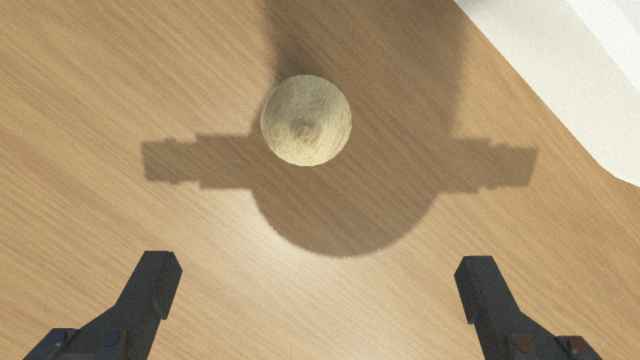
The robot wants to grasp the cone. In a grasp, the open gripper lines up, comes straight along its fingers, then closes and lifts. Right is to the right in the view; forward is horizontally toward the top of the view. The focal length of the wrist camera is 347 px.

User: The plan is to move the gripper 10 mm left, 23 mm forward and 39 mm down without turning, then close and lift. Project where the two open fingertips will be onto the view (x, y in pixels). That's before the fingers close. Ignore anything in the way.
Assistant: (184, 167) and (410, 170)

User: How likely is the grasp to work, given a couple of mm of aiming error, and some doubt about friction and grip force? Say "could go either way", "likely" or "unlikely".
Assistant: unlikely

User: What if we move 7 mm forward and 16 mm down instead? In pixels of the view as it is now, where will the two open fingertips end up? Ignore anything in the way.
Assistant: (191, 223) and (445, 227)

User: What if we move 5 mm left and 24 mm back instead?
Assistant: (174, 315) and (436, 319)

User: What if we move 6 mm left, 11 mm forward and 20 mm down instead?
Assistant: (179, 209) and (428, 212)
